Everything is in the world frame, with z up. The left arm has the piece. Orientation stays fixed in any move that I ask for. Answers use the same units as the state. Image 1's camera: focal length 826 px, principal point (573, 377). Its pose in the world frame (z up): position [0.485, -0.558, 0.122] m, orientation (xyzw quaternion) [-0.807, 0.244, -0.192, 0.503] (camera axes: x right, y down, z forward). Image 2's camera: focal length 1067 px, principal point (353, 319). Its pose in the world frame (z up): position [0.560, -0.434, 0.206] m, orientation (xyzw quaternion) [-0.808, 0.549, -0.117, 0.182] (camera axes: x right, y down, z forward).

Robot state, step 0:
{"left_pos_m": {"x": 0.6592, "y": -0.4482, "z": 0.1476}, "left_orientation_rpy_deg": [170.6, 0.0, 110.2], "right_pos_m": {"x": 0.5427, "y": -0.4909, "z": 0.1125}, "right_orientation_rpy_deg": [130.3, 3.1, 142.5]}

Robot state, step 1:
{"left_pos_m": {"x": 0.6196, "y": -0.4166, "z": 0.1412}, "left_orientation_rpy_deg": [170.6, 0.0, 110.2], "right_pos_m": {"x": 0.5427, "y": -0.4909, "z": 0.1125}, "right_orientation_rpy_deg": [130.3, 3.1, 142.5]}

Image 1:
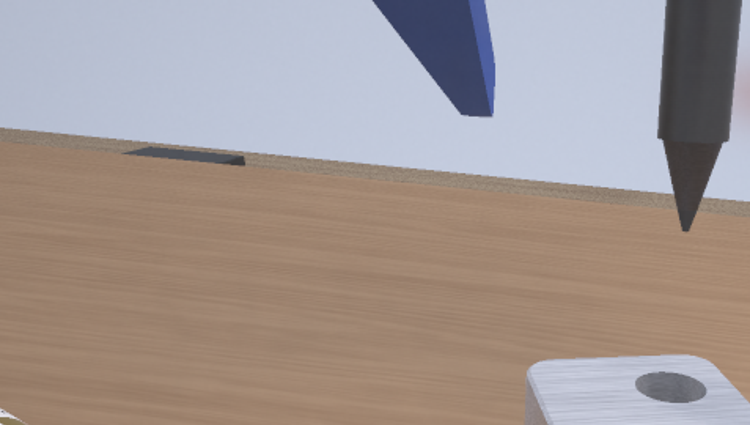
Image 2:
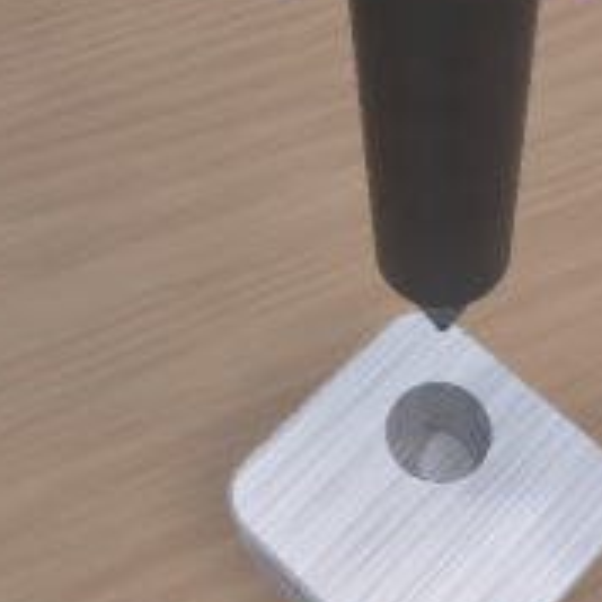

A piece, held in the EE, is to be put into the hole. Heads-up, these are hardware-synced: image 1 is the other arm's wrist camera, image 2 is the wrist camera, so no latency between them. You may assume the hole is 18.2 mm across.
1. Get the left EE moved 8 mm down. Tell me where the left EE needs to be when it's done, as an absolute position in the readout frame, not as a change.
{"x": 0.6196, "y": -0.4166, "z": 0.1332}
